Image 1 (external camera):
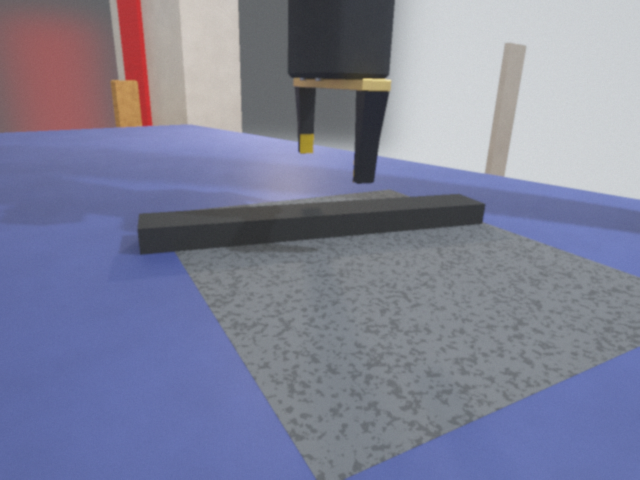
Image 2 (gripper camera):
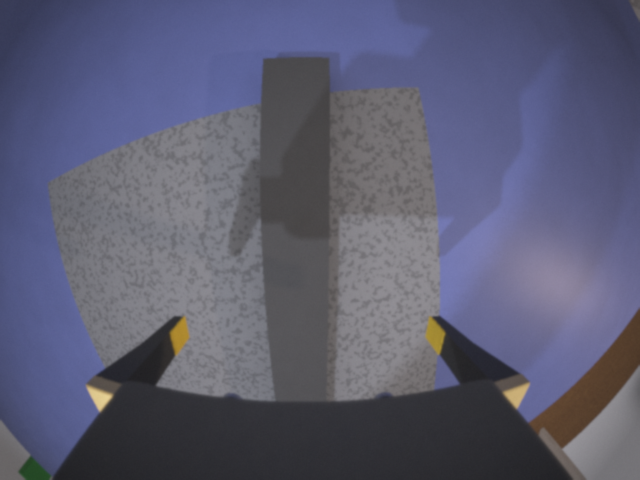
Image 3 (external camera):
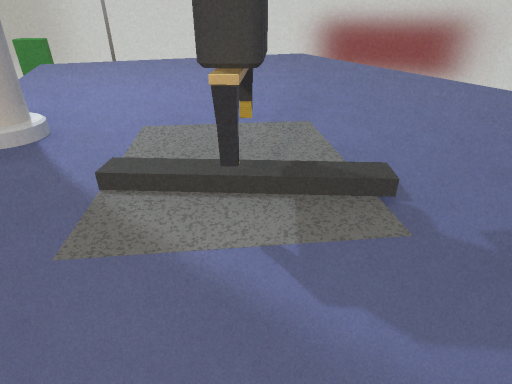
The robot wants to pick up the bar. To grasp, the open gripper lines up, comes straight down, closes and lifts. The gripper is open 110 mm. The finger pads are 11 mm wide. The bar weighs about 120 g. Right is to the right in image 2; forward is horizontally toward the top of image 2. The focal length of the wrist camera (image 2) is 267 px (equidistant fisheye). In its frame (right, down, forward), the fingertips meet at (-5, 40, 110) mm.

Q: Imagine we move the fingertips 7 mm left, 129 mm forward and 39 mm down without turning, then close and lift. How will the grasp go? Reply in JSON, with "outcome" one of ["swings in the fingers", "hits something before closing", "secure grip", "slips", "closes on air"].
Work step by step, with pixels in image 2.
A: Open fingertips: (196, 71) and (392, 69)
Their height above the table: 7 mm
Way in: clear.
The fingers overlap it by 9 mm from their tips.
Width at the pads: 32 mm
Once gripped, the pads press on it head-on.
Weight: about 120 g
Center of mass: (297, 291), 124 mm horizontally from the middle of where it's gripped
The pads can hold that.
Answer: {"outcome": "secure grip"}

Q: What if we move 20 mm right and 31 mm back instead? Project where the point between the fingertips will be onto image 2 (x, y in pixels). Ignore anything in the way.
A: (350, 383)

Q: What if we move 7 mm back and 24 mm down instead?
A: (307, 320)

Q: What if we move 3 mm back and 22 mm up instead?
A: (307, 370)

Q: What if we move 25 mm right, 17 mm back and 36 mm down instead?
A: (351, 324)
